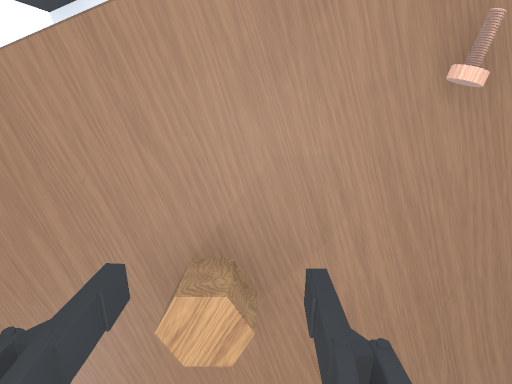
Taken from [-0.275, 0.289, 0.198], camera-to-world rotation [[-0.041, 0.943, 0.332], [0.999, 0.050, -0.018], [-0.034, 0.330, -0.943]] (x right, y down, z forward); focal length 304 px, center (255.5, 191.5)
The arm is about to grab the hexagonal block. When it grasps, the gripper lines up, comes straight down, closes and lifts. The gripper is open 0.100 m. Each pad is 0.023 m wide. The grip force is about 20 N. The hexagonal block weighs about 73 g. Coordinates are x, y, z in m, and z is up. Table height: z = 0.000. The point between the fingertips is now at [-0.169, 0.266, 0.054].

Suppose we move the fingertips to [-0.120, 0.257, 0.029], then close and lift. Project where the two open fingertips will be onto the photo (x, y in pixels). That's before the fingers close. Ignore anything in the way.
[138, 318] and [281, 322]

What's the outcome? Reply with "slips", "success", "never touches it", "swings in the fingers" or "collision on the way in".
success

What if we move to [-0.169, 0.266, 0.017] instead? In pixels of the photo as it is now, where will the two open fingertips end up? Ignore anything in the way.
[151, 248] and [298, 251]

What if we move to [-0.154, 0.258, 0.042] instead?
[127, 289] and [287, 293]

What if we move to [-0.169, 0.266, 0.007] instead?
[156, 241] and [297, 244]

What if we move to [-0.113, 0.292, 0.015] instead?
[192, 314] and [327, 319]

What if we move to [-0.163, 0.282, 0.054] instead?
[156, 292] and [331, 297]

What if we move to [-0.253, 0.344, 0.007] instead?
[272, 127] and [437, 129]

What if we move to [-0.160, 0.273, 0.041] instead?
[149, 281] and [311, 286]
